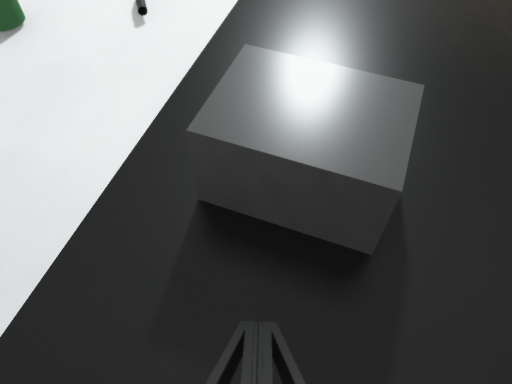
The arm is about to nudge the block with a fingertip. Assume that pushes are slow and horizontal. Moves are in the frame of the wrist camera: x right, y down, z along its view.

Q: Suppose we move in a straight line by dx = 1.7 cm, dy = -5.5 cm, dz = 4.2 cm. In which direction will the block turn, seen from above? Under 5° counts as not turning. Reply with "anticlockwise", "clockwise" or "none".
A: none

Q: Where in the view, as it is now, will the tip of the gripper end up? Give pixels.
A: (301, 151)
